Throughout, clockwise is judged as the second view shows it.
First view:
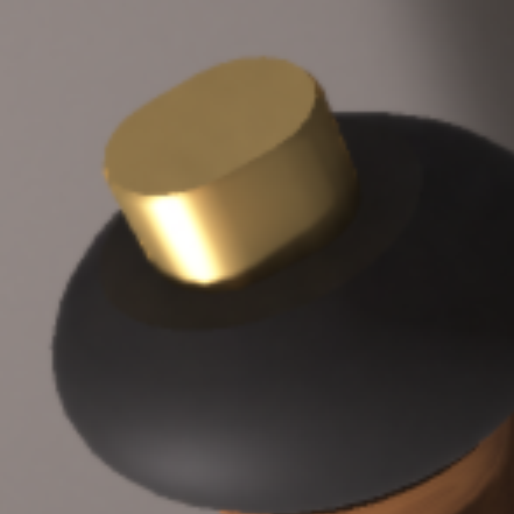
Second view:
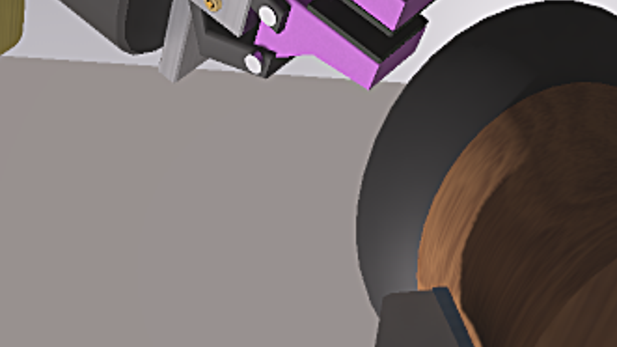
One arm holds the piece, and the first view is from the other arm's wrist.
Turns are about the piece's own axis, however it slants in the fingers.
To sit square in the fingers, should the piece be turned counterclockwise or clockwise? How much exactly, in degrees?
Counterclockwise, 24.5 deg
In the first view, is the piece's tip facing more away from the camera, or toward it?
Toward
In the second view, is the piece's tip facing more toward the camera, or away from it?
Away
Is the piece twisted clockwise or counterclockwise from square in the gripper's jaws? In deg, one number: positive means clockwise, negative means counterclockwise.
24.5
